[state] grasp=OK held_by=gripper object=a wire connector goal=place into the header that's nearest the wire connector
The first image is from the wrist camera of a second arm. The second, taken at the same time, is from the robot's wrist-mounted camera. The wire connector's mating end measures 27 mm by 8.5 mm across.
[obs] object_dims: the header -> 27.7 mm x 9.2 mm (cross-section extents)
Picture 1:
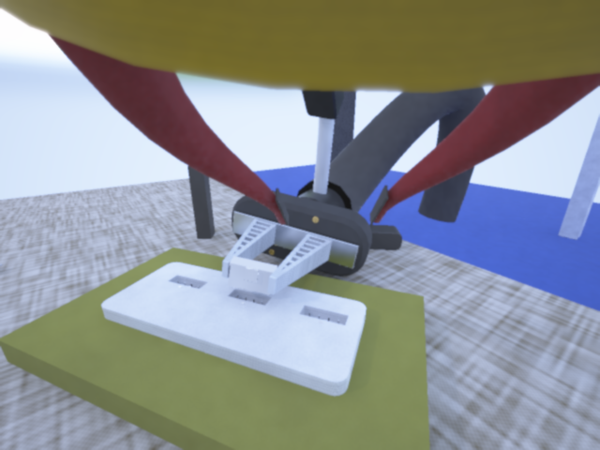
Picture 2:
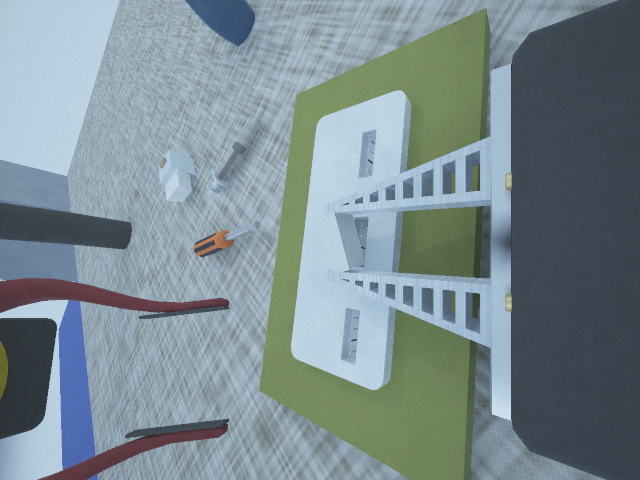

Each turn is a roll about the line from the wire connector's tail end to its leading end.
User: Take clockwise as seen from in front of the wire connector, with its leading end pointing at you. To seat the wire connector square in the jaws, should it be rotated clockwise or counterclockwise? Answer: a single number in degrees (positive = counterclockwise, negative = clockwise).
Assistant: 15
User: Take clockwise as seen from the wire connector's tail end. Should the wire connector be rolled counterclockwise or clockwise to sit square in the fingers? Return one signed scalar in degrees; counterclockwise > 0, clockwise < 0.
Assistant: -15
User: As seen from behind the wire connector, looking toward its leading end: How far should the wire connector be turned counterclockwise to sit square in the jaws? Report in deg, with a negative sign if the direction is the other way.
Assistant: -15
